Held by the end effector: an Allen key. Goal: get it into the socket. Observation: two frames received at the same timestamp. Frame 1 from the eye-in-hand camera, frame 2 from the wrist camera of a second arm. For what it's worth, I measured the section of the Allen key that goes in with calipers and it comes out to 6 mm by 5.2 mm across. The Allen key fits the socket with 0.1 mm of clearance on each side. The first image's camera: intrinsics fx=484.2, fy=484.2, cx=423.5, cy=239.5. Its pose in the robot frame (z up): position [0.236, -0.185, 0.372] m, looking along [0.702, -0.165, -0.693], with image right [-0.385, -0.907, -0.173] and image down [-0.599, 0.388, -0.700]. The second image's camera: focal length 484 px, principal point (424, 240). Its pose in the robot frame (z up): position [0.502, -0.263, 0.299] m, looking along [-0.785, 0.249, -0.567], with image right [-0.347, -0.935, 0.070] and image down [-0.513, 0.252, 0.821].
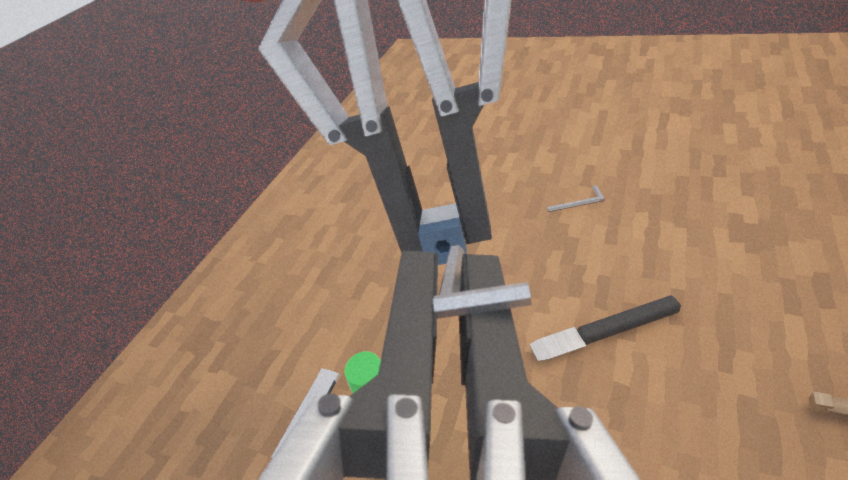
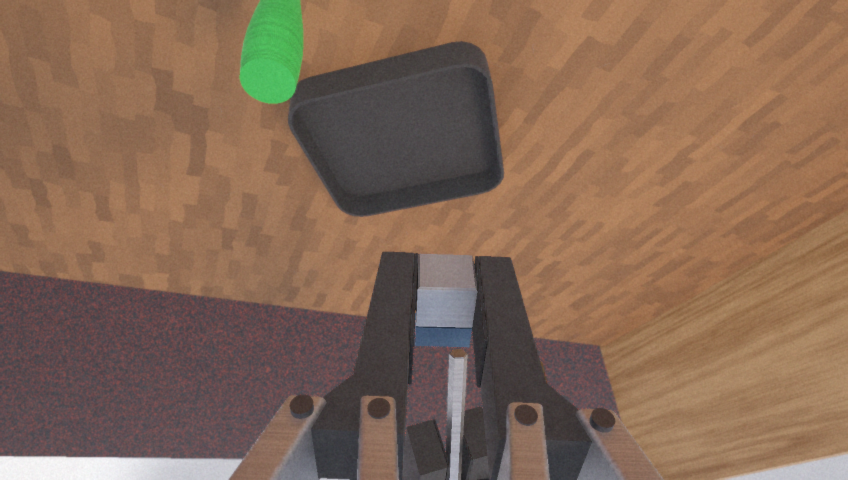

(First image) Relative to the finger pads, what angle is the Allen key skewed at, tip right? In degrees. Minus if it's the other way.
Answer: 5
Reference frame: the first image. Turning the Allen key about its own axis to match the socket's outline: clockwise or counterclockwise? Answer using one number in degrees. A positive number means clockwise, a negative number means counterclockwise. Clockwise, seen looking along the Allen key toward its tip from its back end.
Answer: -2
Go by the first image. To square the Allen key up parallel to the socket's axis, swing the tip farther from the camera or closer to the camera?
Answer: Closer
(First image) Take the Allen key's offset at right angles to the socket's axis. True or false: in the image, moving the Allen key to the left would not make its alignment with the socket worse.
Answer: True
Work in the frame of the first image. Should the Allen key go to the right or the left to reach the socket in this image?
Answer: The left
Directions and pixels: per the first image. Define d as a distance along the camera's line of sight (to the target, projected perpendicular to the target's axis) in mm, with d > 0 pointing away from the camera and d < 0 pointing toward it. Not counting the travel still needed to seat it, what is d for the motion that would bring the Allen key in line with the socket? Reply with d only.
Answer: 3.5
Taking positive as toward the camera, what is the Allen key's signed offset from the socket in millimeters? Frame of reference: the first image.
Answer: +3.5 mm
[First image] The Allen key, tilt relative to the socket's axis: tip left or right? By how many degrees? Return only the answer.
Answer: Right, 3 degrees
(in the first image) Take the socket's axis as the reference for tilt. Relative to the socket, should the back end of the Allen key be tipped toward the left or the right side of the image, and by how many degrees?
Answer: Toward the right side, 3 degrees
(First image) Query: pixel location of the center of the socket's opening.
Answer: (442, 247)
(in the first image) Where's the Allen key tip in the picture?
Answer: (456, 252)
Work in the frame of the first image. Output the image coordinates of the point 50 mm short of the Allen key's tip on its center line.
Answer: (449, 293)
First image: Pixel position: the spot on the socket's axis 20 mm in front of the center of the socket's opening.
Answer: (440, 273)
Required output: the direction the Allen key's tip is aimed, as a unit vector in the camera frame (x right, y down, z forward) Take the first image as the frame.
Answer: [0.11, -0.20, 0.97]
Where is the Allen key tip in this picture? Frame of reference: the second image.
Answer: (458, 353)
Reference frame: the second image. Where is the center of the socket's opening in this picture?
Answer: (441, 327)
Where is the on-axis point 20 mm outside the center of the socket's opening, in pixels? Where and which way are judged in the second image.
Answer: (437, 367)
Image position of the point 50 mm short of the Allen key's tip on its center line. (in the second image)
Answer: (453, 468)
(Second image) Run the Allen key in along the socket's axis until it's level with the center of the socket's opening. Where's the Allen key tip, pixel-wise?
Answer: (461, 332)
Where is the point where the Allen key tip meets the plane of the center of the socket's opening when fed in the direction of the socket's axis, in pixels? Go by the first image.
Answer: (456, 240)
